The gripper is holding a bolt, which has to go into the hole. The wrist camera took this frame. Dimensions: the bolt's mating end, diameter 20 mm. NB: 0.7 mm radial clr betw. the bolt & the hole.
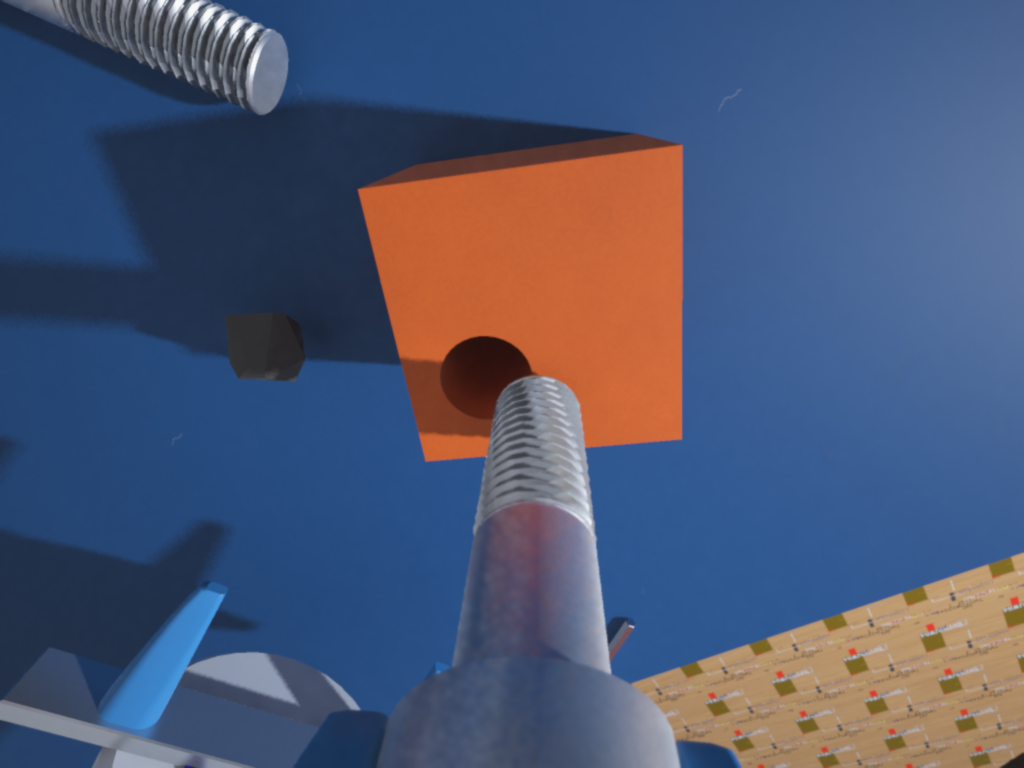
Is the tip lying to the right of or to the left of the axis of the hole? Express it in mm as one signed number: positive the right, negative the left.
12
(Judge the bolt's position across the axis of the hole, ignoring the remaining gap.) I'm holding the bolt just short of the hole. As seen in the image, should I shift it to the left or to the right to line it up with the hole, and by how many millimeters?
To the left, 12 mm
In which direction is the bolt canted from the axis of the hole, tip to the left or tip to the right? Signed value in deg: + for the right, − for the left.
0
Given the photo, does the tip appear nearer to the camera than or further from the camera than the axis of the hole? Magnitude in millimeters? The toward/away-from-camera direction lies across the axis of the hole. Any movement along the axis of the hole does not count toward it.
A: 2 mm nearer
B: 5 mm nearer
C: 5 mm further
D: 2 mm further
C
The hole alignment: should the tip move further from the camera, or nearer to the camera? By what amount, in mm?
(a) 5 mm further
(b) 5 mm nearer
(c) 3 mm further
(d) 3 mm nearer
b
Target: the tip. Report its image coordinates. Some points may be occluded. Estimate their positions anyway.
[537, 411]
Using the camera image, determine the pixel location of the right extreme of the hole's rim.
[532, 384]
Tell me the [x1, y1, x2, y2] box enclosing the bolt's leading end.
[498, 376, 576, 444]
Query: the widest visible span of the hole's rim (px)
93 px
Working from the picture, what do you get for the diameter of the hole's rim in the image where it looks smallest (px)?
83 px
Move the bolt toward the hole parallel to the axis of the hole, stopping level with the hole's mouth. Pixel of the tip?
[537, 405]
